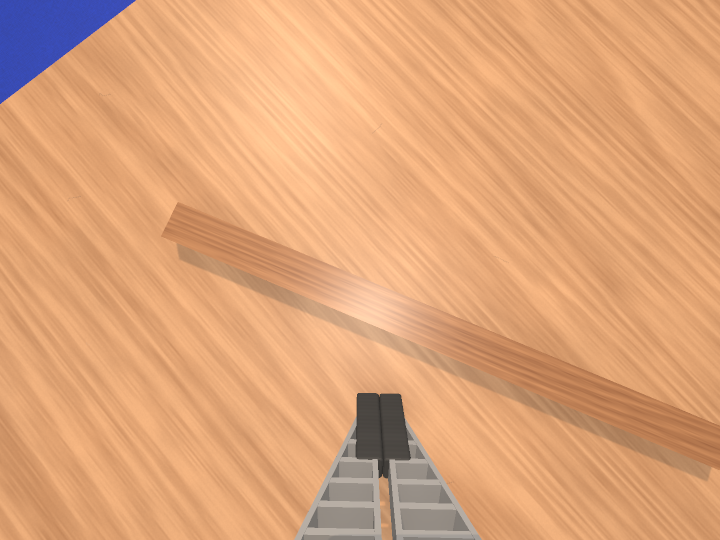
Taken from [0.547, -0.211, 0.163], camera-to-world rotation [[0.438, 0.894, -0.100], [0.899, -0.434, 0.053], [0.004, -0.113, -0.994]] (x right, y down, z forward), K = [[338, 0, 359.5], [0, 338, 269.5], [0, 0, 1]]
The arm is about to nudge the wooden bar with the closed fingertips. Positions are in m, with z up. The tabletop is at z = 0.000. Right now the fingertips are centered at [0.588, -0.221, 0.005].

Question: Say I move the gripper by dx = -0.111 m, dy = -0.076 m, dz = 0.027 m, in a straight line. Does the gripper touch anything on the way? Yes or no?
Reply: No

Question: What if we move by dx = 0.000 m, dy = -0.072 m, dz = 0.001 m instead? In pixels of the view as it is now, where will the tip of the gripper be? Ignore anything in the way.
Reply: [232, 476]

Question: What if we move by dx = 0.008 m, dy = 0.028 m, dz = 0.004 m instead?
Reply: [443, 392]
